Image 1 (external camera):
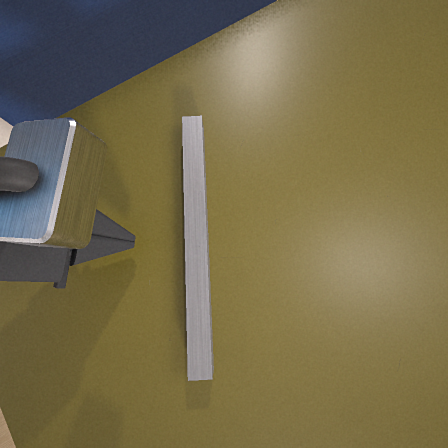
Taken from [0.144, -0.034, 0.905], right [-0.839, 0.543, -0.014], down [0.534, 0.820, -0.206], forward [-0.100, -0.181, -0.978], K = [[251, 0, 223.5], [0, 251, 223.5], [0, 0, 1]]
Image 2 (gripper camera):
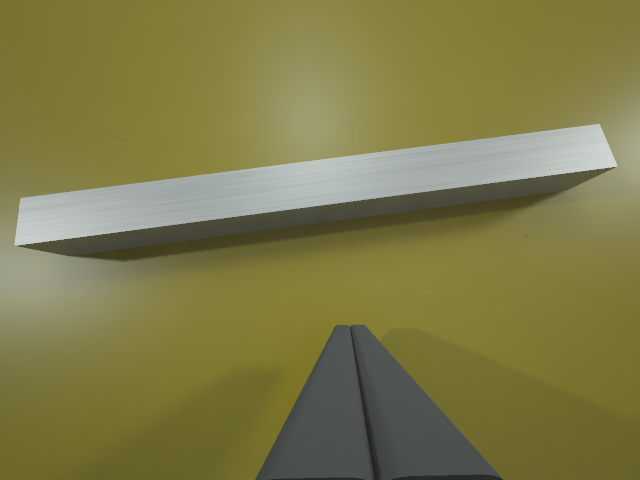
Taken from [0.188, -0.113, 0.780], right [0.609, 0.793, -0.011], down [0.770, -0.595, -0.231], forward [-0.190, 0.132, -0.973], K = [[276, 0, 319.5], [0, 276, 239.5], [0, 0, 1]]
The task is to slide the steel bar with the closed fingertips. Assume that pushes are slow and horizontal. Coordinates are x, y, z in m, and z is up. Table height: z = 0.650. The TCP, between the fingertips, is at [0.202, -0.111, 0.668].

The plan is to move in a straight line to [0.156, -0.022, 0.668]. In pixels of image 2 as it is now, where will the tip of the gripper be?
[436, 125]

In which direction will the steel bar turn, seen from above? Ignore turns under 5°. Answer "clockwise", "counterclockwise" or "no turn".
counterclockwise

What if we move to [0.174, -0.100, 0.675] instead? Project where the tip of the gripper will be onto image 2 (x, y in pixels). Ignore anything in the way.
[327, 257]

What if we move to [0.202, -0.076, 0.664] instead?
[413, 277]

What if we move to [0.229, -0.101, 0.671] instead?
[418, 378]
